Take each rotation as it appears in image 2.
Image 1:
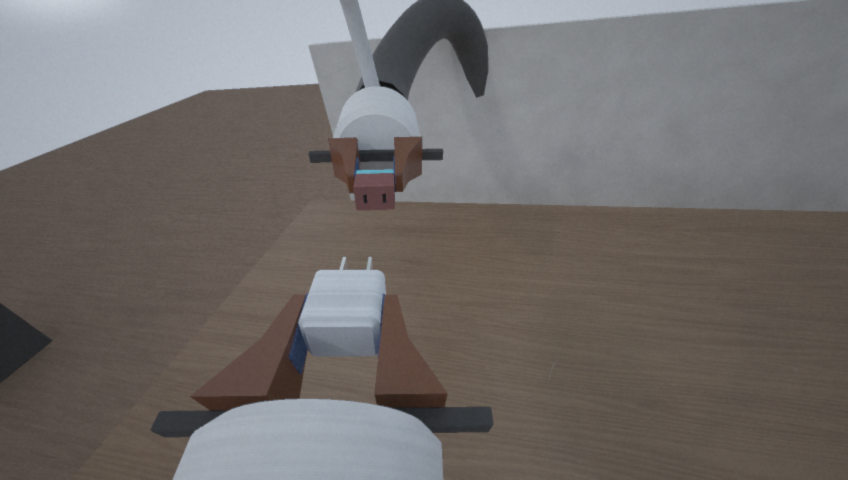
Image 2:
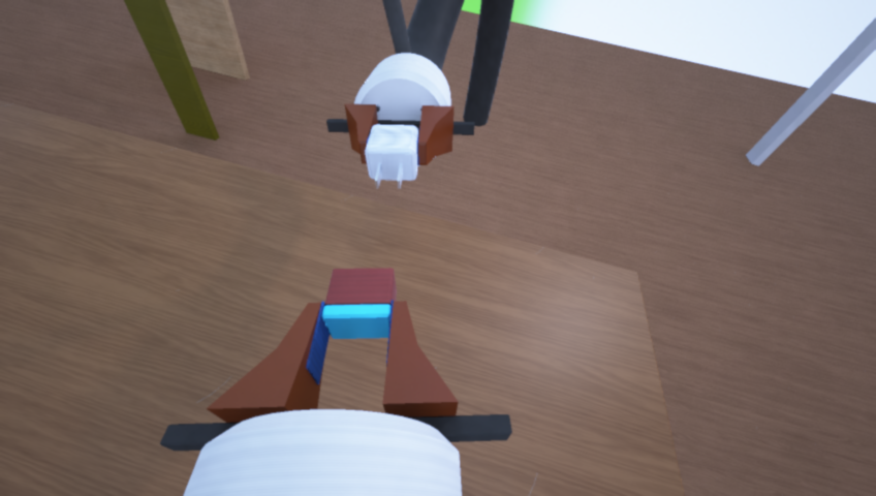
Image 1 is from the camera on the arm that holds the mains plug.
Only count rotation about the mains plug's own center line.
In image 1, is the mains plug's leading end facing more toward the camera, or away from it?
Away
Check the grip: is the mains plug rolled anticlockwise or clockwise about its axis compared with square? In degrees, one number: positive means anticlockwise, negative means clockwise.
0
